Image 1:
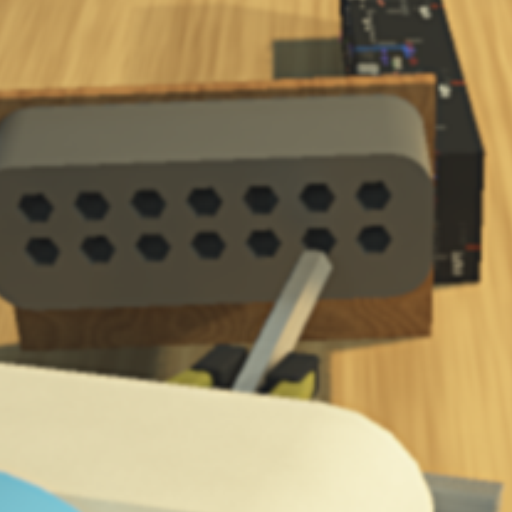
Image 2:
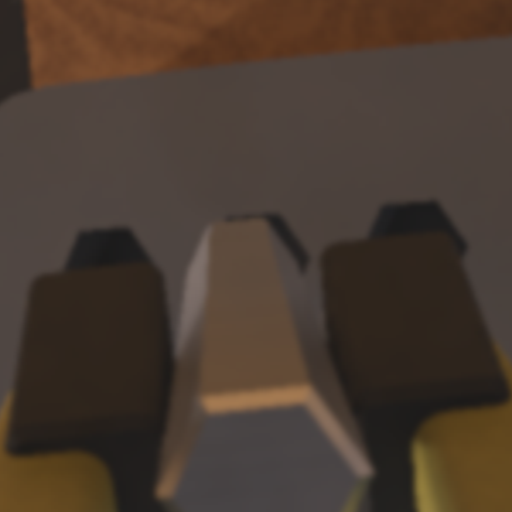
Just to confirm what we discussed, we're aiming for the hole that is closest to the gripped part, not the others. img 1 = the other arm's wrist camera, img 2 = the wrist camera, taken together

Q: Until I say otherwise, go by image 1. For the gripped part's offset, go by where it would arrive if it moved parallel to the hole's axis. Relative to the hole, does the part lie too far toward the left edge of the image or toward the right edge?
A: It lies too far toward the left edge.

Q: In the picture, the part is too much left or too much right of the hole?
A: Too much left

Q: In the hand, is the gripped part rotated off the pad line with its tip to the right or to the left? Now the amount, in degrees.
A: 0.0°

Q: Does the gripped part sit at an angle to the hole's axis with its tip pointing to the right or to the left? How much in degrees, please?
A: 14.9° right

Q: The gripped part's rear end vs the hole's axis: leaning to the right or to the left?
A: left

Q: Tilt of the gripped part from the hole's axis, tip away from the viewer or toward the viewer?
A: away

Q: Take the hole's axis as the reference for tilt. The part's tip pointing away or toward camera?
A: away
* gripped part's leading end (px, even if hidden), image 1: (314, 263)
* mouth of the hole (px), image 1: (318, 241)
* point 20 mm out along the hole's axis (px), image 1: (320, 292)
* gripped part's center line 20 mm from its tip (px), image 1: (290, 312)
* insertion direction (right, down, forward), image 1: [-0.02, -0.56, 0.83]
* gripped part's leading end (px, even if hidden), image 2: (241, 266)
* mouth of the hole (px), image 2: (257, 262)
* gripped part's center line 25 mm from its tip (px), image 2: (247, 320)
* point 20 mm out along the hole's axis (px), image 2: (183, 292)
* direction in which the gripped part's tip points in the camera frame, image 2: [-0.03, -0.20, 0.98]
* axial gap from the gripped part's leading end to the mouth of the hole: 8 mm
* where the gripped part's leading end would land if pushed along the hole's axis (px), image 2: (268, 255)
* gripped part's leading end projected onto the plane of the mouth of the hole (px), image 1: (314, 243)
